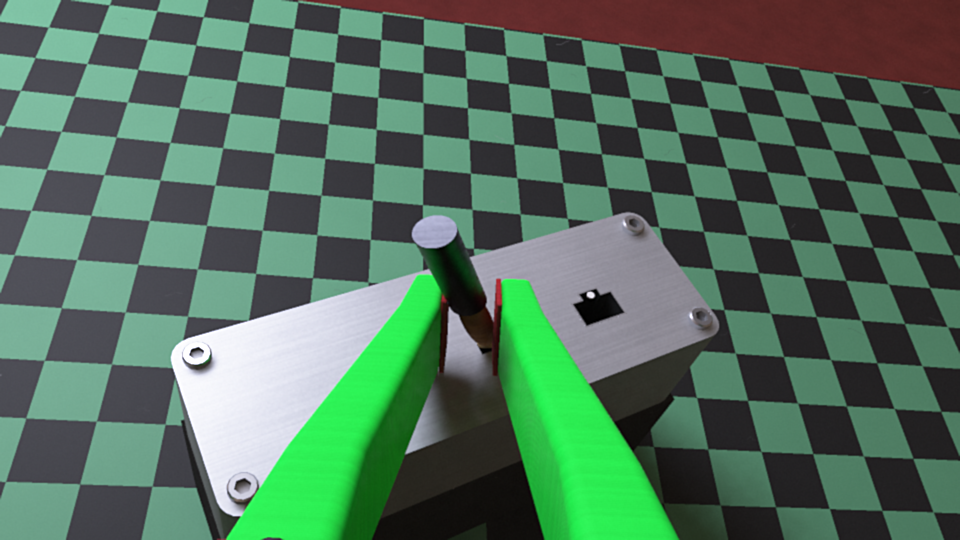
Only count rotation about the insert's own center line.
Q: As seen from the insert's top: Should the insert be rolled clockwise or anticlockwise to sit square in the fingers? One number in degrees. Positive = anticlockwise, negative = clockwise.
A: -1
